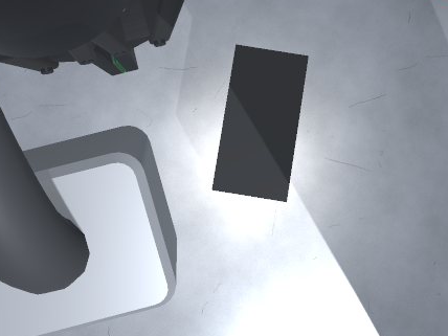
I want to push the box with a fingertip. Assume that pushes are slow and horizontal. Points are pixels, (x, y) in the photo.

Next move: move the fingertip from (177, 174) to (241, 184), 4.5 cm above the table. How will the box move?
It slides, and turns counterclockwise by about 35° (seen from above).
